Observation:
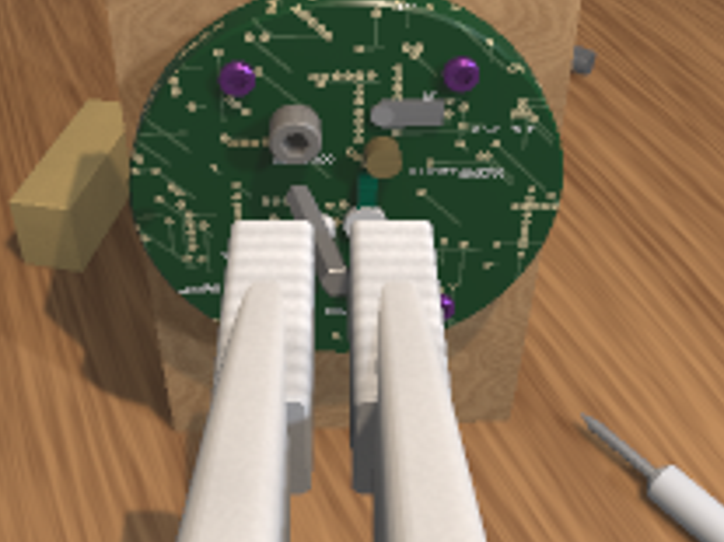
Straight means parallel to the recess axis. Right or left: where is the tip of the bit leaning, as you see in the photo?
left

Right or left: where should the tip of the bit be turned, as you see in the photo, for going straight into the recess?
right

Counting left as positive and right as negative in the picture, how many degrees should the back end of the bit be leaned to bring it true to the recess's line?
7°

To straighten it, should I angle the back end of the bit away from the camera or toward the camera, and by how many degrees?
Away from the camera, 19 degrees

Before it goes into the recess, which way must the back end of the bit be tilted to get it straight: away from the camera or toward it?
The back end must be tilted 19° away from the camera.

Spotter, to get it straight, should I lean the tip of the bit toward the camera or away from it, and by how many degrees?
Toward the camera, 19°
